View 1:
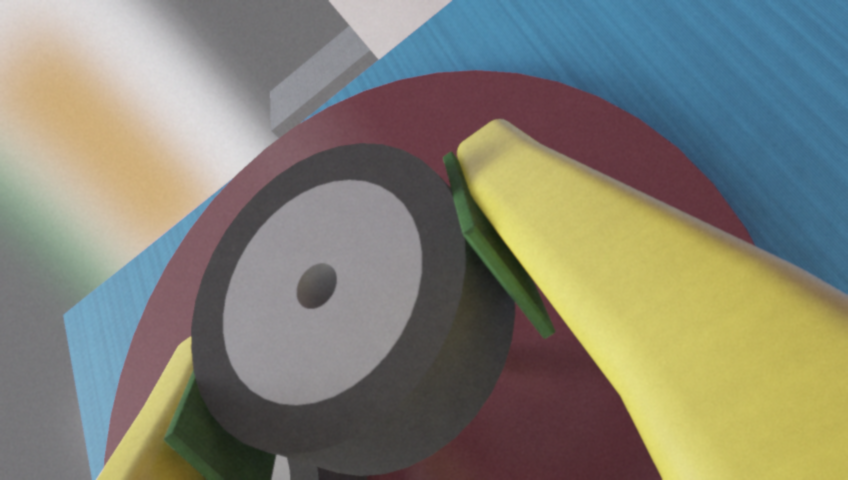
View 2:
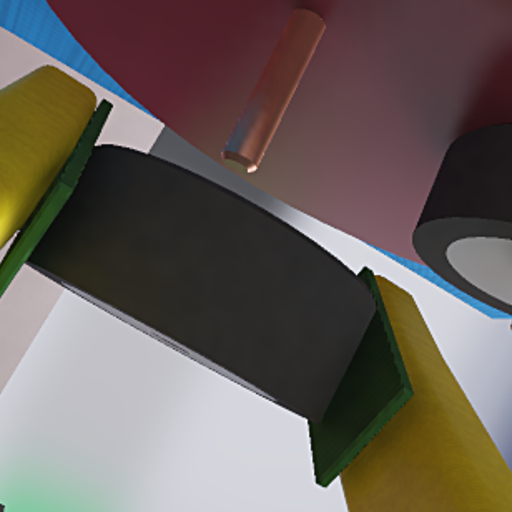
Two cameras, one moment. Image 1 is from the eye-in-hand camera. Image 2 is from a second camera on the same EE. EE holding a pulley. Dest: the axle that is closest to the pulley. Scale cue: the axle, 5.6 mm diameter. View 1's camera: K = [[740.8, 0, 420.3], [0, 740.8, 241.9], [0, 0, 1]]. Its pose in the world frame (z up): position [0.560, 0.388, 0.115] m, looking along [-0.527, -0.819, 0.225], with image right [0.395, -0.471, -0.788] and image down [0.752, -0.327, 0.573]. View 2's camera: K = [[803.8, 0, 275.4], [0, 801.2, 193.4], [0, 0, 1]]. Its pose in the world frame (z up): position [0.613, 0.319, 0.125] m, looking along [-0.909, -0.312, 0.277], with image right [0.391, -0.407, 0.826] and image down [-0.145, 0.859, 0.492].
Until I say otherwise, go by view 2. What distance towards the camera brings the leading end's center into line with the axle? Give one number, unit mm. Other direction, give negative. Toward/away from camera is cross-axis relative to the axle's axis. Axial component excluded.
1.2
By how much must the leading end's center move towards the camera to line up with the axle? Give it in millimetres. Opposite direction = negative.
1.2
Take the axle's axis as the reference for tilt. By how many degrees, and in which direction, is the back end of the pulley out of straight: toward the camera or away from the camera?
4°, away from the camera
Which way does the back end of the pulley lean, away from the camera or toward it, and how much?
Away from the camera, 4 degrees.
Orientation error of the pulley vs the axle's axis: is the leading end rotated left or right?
right
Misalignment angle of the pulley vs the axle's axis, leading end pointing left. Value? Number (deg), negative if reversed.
-3
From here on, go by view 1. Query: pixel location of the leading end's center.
[381, 326]
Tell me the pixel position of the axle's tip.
[426, 327]
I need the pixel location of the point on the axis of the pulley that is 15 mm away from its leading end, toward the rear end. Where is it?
[327, 292]
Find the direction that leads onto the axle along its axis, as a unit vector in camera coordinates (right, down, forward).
[0.47, 0.33, 0.82]
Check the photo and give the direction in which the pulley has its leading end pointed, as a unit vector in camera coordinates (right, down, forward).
[0.47, 0.41, 0.78]
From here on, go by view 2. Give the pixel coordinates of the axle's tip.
[236, 166]
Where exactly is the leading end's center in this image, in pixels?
[231, 230]
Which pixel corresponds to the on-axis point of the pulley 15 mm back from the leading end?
[179, 324]
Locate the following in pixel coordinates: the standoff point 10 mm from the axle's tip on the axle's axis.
[206, 226]
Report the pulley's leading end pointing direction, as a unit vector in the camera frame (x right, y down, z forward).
[0.47, -0.85, 0.25]
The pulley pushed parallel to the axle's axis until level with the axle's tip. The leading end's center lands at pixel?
[257, 179]
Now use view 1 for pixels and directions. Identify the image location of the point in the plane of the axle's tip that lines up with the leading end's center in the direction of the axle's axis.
[407, 338]
